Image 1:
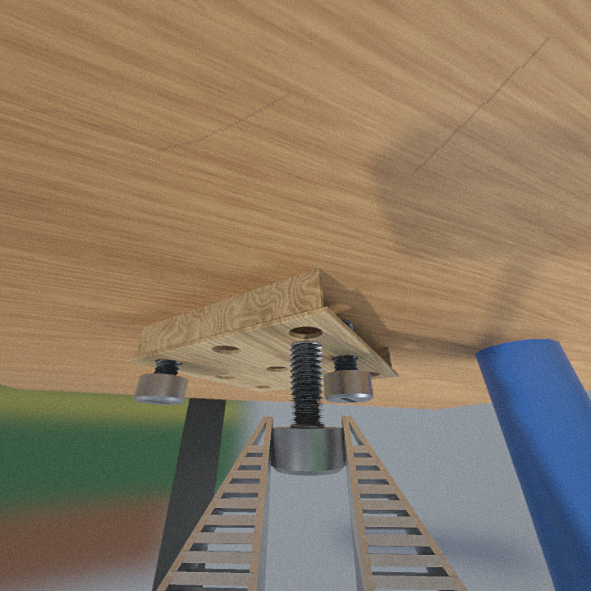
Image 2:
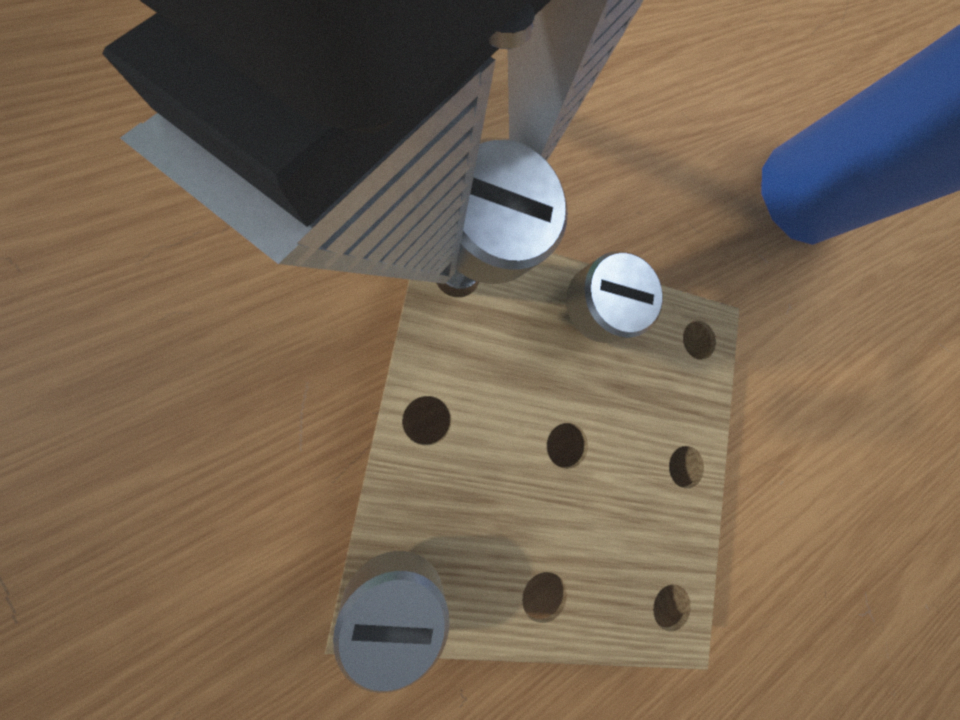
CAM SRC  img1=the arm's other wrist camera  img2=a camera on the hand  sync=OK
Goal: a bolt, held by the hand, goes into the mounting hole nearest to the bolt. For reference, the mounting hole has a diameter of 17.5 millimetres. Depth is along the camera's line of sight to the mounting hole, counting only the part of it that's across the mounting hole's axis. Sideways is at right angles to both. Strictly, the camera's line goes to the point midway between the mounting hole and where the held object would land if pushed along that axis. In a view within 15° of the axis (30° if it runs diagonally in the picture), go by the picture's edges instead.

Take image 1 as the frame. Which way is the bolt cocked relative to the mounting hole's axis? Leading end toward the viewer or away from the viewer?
toward
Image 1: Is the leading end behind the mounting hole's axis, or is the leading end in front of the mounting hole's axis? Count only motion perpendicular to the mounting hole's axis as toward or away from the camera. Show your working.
Image 1: leading end at [305, 344], mounting hole at [305, 333]
Image 2: leading end at [458, 267], mounting hole at [457, 274]
Let g be the gap along the axis, d the offset away from image 1's camera, and s the offset to the right in image 1
s ≈ 0.0 mm
In image 1 it looks 5.6 mm out along the axis: 0.93 g + 0.37 d = 5.6
In image 2 it looks -0.9 mm across the axis (right is positive): 0.97 d + 0.23 s = -0.9
Solving: g = 6.4 mm, d = -0.9 mm
Answer: in front
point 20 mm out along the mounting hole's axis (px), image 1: [306, 372]
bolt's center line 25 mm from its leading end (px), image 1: [306, 398]
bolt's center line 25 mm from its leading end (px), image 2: [477, 242]
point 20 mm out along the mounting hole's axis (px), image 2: [467, 254]
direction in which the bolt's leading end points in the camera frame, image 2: [-0.28, 0.05, 0.96]
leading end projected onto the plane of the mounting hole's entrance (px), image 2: [455, 273]
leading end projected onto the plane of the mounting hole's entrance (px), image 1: [305, 332]
